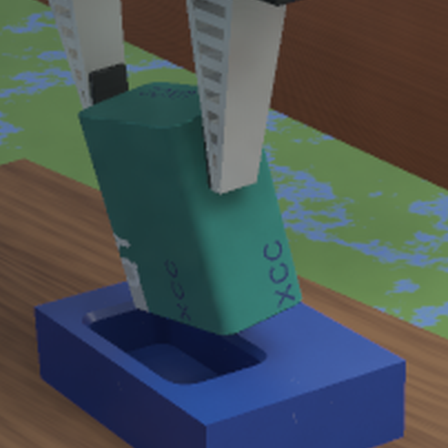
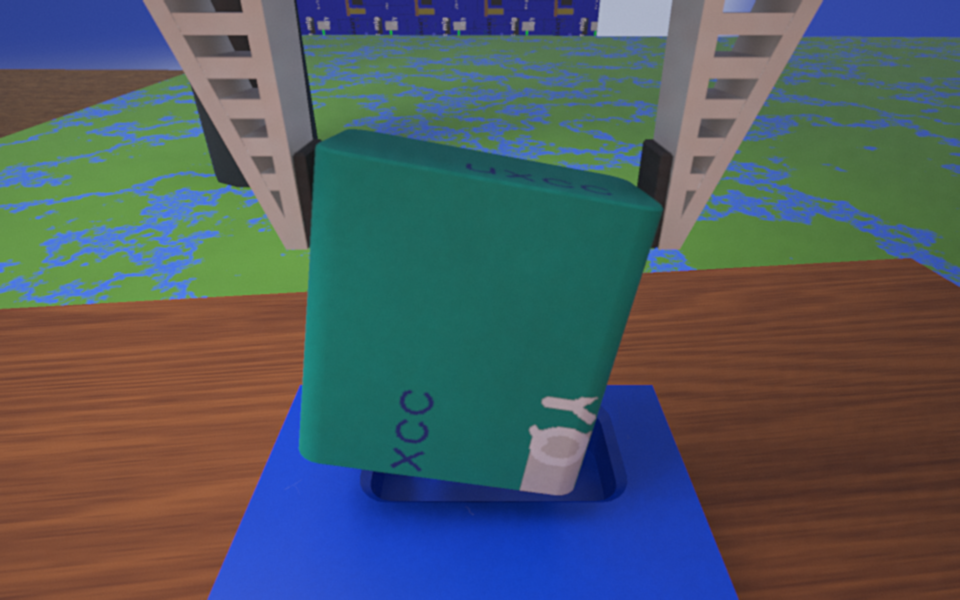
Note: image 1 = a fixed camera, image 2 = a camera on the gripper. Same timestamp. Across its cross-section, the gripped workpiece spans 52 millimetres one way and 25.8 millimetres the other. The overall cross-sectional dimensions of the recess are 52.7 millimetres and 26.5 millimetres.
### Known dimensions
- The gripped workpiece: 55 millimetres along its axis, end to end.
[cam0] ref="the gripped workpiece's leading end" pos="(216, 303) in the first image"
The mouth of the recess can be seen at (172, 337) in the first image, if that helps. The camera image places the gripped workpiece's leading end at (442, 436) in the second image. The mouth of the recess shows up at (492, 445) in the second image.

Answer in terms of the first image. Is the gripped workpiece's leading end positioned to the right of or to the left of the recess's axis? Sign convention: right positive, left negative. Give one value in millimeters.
12.3
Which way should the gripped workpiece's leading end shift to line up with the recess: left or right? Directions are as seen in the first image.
left
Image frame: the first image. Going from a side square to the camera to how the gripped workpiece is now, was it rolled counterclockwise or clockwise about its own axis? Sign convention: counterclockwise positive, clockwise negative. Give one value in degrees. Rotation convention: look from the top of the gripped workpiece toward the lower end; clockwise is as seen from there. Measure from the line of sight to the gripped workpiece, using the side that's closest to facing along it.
27
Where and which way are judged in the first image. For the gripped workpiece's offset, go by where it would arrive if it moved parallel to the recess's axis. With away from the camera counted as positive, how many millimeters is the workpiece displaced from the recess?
-4.8 mm
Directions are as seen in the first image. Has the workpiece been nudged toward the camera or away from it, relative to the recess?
Toward it
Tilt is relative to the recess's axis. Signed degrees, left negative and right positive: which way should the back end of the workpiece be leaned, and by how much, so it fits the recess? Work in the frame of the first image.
+13°
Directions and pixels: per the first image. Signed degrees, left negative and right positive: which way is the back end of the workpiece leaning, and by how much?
-13°
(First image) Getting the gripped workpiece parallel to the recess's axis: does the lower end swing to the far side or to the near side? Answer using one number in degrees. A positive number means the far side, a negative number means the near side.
4
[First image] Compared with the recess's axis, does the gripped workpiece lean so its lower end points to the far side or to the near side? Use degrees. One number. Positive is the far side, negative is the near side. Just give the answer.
-4
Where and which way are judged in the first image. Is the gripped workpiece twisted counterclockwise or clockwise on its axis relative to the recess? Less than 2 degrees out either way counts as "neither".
neither
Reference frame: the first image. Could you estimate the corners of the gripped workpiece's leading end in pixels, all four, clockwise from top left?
(131, 306), (206, 272), (307, 299), (228, 337)
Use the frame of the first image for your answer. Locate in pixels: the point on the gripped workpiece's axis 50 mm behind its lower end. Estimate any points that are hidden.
(166, 121)
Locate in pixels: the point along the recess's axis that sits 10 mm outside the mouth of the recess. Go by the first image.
(170, 303)
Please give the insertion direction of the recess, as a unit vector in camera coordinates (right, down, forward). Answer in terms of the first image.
[0.04, 0.85, 0.53]
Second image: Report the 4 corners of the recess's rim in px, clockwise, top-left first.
(385, 404), (598, 404), (622, 494), (365, 494)
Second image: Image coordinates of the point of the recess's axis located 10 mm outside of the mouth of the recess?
(493, 412)
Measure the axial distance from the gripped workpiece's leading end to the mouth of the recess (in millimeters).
11.4 mm
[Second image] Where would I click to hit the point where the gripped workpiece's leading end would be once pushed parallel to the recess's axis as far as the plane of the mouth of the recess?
(444, 474)
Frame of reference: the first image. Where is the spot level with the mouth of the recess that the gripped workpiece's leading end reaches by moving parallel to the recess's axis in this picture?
(218, 342)
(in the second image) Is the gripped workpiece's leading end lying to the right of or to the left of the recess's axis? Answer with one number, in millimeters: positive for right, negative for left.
-10.7
